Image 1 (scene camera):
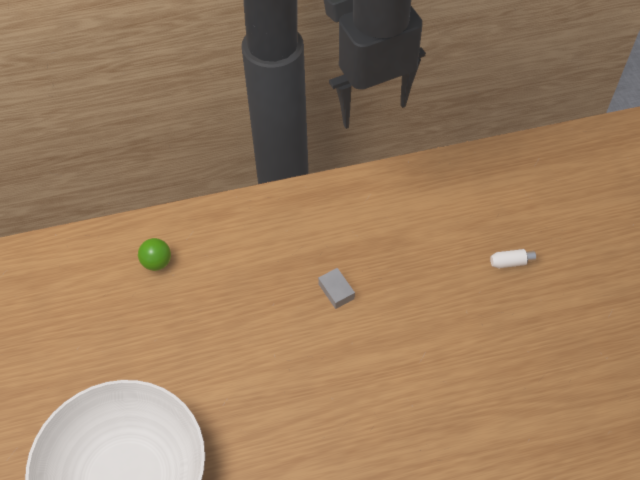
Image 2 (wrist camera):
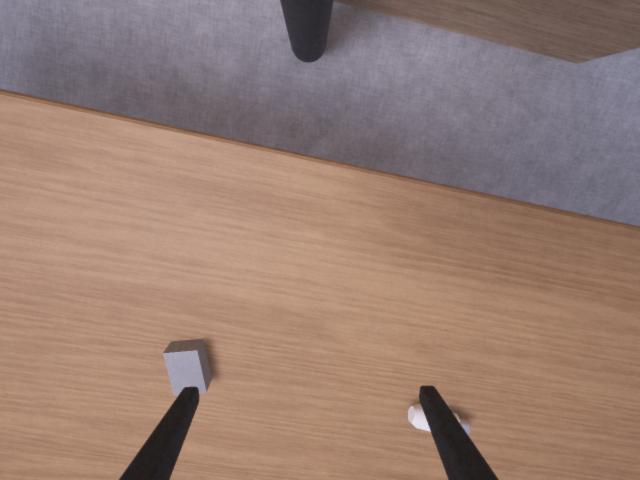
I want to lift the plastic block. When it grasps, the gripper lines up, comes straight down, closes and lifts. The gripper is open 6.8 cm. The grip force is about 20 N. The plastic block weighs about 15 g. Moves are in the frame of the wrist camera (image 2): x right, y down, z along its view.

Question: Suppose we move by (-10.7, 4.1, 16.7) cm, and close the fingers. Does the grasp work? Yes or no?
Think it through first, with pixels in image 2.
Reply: Open fingertips: (139, 351) and (225, 350)
Their height above the table: 0.9 cm
Way in: clear.
The fingers overlap it by 0.7 cm from their tips.
Width at the pads: 2.6 cm
Once gripped, the pads press on it head-on.
Weight: about 15 g
Center of mass: (188, 366), 1.6 cm horizontally from the middle of where it's gripped
The pads can hold that.
Answer: Yes
